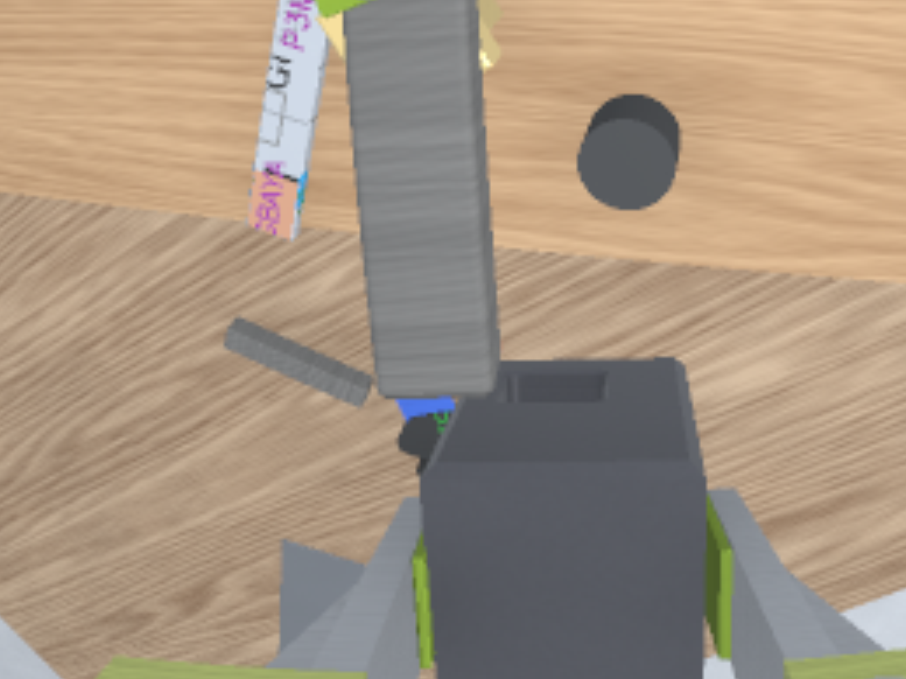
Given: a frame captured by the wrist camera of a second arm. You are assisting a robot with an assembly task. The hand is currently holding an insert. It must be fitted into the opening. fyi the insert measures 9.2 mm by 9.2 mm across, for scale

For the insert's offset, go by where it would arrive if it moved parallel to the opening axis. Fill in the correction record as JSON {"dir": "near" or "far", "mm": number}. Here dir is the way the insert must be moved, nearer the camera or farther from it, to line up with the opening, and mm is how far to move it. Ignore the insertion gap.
{"dir": "far", "mm": 21.6}
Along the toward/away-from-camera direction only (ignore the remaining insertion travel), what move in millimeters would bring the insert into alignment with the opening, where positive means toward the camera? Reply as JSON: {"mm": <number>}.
{"mm": -21.6}
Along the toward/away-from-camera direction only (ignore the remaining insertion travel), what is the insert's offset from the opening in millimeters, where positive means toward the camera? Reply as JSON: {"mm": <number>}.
{"mm": 21.6}
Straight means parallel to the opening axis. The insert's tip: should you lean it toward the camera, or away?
toward
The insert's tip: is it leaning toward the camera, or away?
away
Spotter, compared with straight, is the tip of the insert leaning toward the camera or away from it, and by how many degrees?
Away from the camera, 5°
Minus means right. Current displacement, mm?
10.0 mm
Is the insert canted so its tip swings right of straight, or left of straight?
Right
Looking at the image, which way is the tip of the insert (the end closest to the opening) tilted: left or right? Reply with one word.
right
